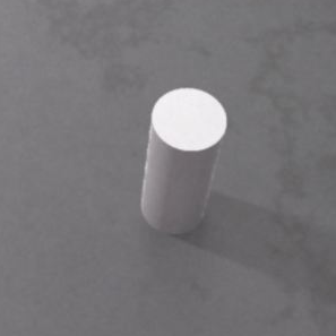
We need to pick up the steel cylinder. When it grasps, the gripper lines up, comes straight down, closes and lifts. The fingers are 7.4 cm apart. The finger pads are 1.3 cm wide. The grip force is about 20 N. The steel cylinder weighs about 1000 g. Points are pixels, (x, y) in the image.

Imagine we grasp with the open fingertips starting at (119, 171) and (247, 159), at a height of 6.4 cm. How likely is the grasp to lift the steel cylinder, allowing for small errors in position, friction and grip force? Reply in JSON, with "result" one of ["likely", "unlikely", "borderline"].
{"result": "likely"}
